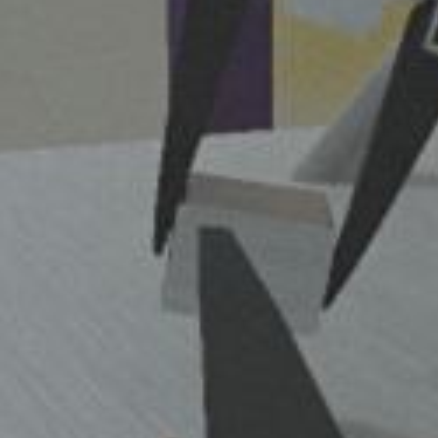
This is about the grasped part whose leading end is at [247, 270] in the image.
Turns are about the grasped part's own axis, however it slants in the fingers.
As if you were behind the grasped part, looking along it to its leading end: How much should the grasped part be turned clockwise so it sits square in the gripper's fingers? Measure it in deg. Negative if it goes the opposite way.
-10
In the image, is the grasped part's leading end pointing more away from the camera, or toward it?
Toward
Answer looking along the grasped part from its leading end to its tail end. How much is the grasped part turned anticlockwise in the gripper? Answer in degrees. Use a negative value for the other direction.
10
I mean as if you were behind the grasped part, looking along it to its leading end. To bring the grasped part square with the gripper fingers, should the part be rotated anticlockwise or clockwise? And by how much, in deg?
Anticlockwise, 10 deg
